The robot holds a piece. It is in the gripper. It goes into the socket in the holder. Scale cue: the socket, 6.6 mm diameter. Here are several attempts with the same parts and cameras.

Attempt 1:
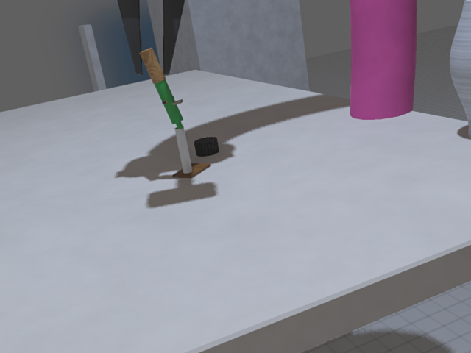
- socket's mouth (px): [179, 127]
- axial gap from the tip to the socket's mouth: 1.6 mm

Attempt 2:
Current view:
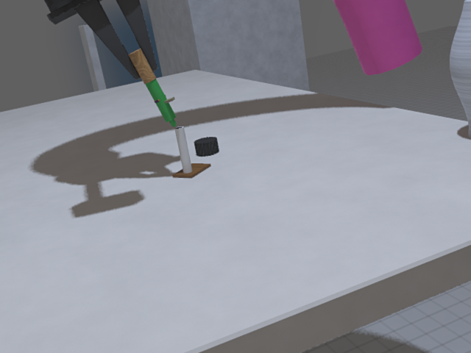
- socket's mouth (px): [179, 127]
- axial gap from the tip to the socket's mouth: 2.7 mm

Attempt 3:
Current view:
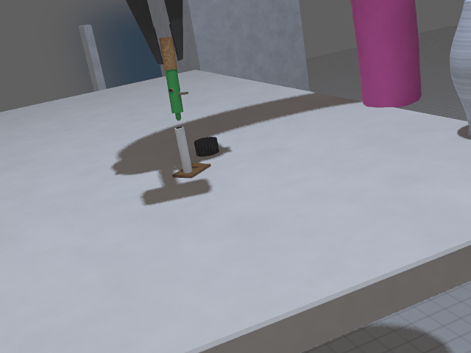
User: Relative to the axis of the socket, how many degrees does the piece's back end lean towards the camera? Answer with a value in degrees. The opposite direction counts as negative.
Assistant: -6
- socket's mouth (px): [179, 127]
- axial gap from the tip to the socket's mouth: 7.2 mm

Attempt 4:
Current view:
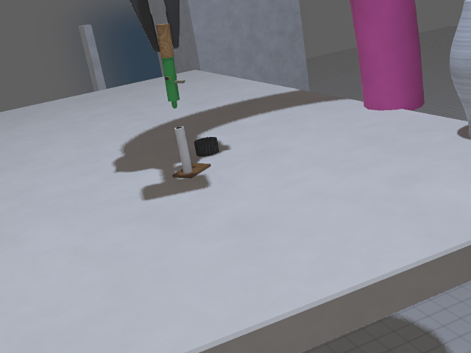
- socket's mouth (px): [179, 127]
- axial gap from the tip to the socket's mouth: 19.8 mm

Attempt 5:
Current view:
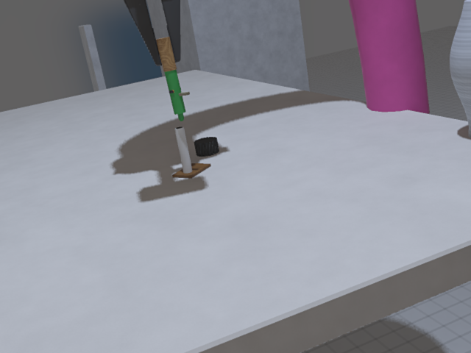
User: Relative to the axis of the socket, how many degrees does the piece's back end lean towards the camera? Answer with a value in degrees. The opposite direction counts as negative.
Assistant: -2
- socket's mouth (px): [179, 127]
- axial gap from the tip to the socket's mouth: 7.3 mm
